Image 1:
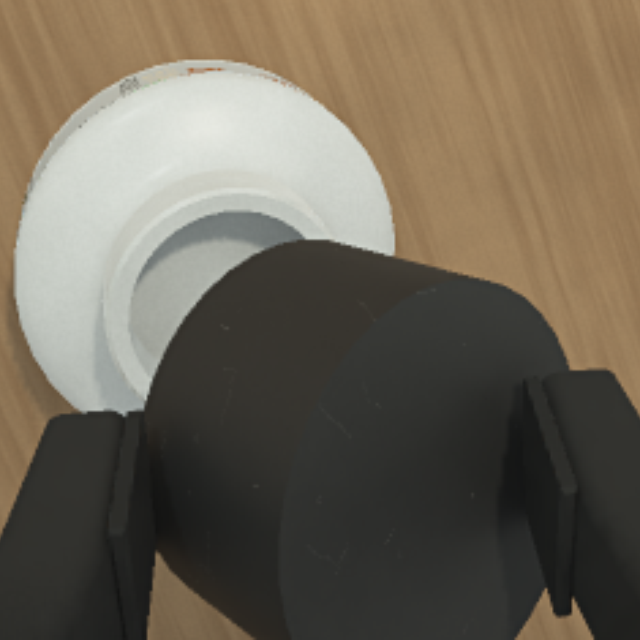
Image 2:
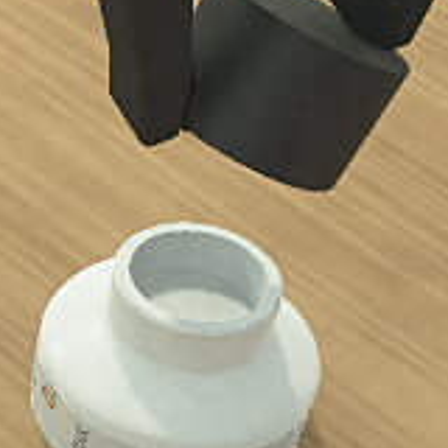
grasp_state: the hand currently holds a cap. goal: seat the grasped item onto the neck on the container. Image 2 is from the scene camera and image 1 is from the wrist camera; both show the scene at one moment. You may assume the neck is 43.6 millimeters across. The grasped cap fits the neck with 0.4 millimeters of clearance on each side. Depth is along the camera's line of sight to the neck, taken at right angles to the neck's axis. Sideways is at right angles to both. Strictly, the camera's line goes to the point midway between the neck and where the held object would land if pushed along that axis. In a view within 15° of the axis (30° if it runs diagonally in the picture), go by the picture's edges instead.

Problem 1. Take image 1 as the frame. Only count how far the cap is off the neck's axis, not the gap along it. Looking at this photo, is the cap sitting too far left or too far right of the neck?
It's sitting too far right.
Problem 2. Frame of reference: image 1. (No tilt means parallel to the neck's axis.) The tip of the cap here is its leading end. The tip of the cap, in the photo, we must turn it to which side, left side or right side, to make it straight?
right
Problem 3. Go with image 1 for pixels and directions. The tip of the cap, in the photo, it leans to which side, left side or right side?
left
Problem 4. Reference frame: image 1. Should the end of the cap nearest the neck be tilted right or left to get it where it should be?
right
